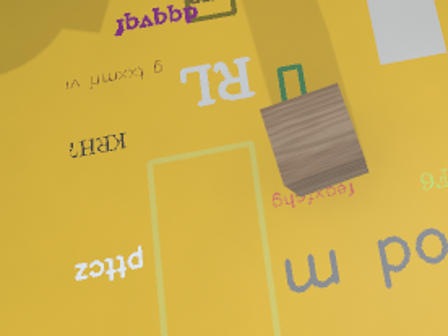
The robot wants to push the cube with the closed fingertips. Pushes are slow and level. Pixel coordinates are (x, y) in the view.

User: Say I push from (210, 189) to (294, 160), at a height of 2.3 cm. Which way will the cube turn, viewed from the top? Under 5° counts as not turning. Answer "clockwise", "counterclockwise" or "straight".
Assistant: counterclockwise
